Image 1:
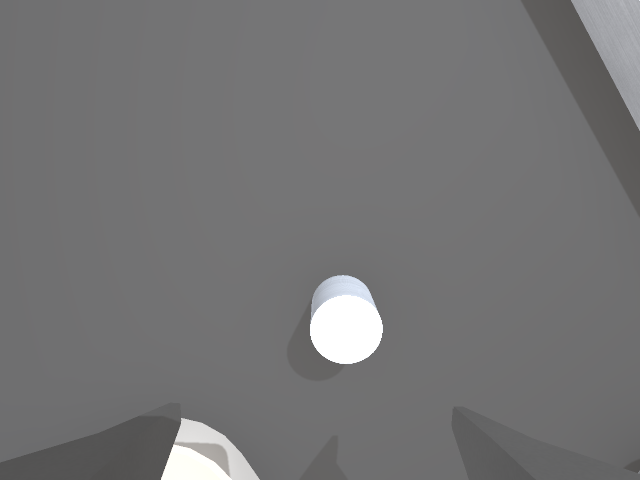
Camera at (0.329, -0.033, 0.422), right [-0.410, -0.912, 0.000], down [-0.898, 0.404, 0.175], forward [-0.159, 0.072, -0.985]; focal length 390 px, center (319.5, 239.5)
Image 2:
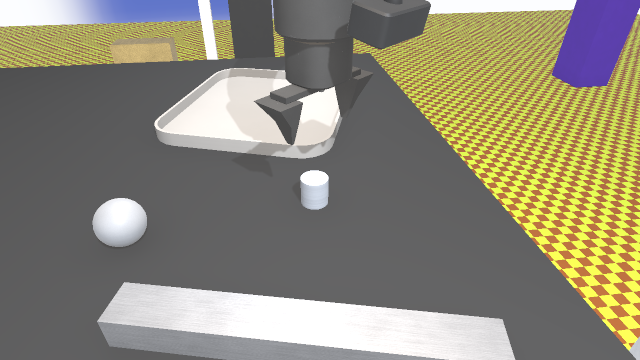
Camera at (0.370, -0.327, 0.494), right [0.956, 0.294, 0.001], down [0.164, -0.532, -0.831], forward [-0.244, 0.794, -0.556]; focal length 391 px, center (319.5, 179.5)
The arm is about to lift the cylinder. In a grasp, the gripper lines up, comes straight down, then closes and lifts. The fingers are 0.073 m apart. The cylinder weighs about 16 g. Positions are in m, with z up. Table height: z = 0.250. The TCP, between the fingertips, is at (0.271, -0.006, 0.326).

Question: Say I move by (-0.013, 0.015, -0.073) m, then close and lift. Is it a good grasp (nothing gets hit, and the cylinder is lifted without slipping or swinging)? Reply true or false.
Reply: false
